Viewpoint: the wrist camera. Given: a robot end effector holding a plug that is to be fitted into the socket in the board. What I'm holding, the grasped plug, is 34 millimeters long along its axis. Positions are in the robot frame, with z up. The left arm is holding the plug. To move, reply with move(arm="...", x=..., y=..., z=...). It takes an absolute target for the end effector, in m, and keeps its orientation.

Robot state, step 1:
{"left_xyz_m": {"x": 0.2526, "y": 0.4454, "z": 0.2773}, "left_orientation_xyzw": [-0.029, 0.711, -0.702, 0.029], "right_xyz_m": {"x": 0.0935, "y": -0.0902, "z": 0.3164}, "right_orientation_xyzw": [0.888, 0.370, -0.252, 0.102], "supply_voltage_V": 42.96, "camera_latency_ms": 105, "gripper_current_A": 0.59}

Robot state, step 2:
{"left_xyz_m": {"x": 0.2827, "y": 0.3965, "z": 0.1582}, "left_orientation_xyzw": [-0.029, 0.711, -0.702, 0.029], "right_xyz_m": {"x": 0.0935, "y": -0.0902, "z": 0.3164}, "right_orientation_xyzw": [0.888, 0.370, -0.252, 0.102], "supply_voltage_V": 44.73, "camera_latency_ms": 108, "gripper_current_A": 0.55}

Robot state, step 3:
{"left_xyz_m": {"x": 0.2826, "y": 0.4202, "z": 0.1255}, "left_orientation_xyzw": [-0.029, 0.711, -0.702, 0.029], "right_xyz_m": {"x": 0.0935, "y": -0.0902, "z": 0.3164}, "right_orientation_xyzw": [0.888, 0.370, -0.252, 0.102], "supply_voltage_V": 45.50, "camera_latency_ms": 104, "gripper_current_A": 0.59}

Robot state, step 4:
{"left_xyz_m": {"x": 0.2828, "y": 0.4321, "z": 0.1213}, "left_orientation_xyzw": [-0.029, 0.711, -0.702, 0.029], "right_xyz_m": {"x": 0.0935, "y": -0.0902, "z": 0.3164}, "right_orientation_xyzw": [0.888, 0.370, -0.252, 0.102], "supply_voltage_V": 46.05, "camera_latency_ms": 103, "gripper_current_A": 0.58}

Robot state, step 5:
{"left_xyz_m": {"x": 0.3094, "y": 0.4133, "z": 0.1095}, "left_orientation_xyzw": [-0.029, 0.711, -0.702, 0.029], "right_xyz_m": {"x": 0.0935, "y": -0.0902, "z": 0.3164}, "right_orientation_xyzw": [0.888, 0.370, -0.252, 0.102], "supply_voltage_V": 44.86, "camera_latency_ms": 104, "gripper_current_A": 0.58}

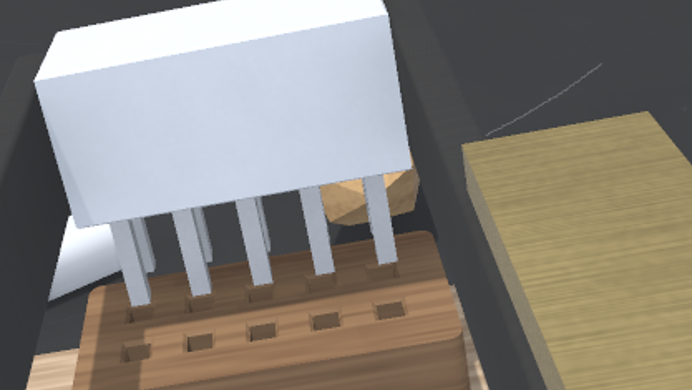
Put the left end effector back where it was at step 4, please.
move(arm="left", x=0.2828, y=0.4321, z=0.1213)
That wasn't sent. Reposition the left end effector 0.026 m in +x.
move(arm="left", x=0.3354, y=0.4133, z=0.1095)
